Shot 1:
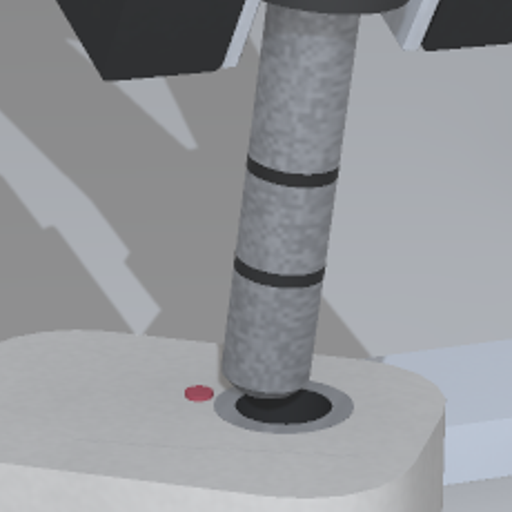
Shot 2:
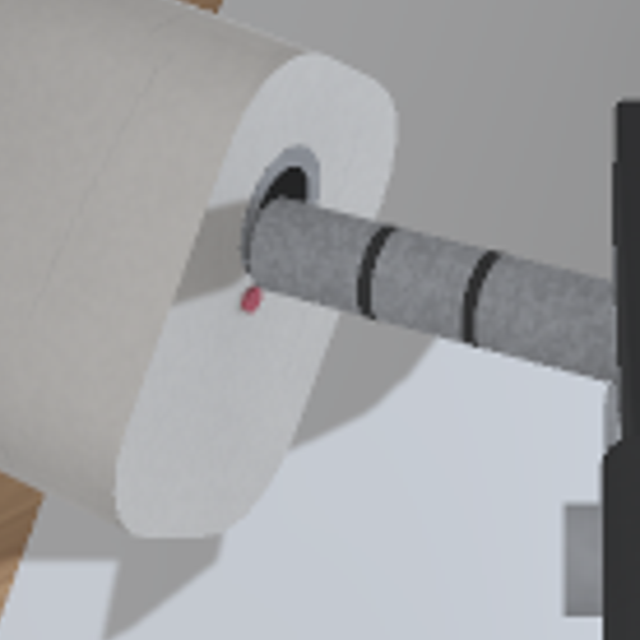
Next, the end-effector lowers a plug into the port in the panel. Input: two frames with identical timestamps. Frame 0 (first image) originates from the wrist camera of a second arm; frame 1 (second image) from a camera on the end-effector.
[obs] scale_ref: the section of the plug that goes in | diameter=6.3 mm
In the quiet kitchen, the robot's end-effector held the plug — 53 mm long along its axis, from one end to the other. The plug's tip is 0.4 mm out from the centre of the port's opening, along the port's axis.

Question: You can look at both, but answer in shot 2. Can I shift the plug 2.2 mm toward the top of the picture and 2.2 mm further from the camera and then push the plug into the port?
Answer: Not yet. Tilt the plug's tail end 7 degrees toward the bottom of the picture, pivoting on its tip. Then make that move, and guide it straight in.
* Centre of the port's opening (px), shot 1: (283, 405)
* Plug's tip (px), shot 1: (263, 384)
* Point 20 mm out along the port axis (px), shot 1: (286, 133)
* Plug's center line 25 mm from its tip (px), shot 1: (307, 53)
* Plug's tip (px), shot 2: (260, 240)
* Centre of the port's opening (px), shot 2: (280, 213)
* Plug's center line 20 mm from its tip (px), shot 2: (530, 310)
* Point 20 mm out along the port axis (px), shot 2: (534, 316)
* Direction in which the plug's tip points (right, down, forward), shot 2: [-0.91, -0.27, 0.31]
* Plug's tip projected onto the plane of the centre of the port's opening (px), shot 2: (255, 238)
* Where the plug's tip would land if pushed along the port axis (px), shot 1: (263, 390)

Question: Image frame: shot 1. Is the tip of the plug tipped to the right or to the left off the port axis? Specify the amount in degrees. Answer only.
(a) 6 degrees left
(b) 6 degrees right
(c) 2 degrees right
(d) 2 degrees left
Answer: a

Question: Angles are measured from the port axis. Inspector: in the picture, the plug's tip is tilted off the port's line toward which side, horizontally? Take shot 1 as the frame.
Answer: Left
